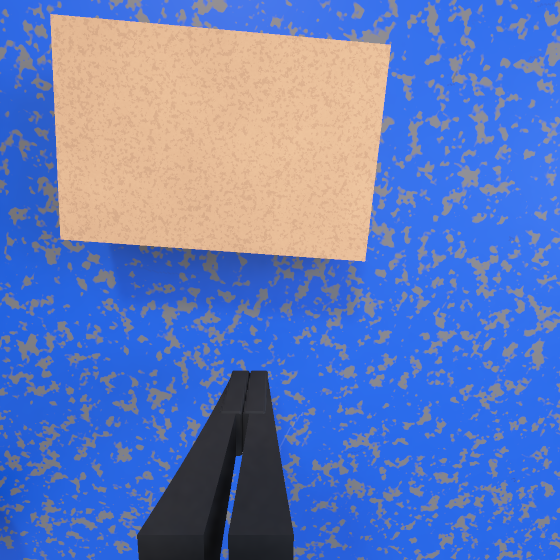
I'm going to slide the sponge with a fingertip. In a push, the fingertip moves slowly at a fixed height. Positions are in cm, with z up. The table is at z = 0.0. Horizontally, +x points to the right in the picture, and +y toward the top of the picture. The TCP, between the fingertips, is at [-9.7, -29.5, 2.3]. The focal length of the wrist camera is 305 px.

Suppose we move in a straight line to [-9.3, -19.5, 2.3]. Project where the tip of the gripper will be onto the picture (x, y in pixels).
[257, 132]

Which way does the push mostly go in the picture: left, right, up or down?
up

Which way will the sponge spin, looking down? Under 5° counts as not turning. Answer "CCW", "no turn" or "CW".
CCW
